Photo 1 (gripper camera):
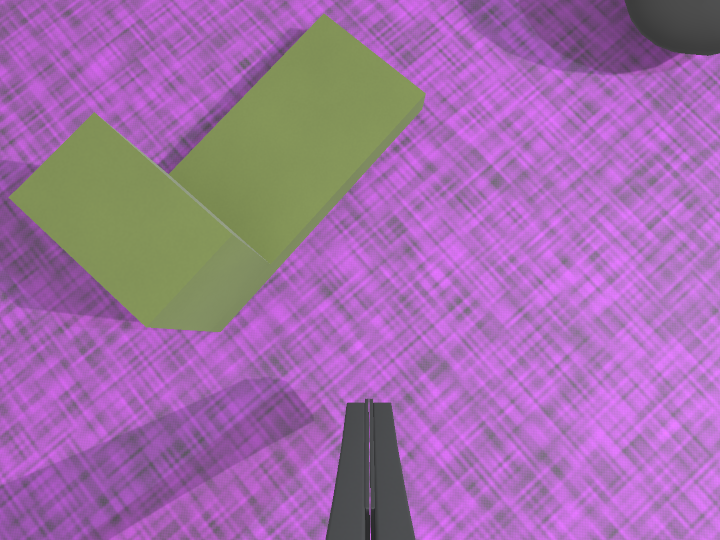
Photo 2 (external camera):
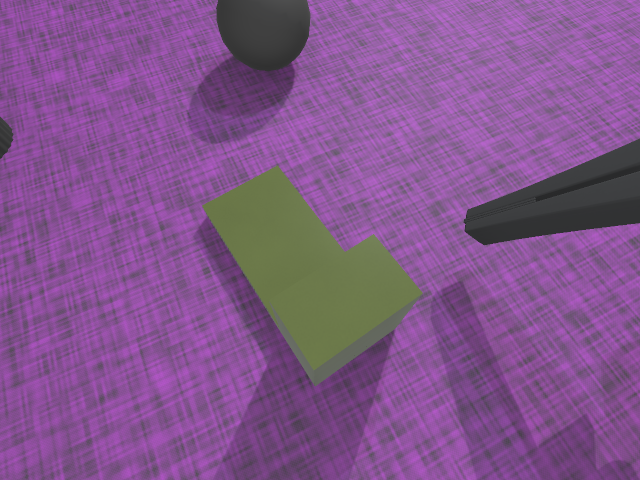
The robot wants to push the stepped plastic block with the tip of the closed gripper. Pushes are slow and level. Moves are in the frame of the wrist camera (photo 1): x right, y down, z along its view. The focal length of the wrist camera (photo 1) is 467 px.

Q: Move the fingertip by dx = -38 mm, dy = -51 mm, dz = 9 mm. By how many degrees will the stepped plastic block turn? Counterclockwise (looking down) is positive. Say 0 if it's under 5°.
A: 0
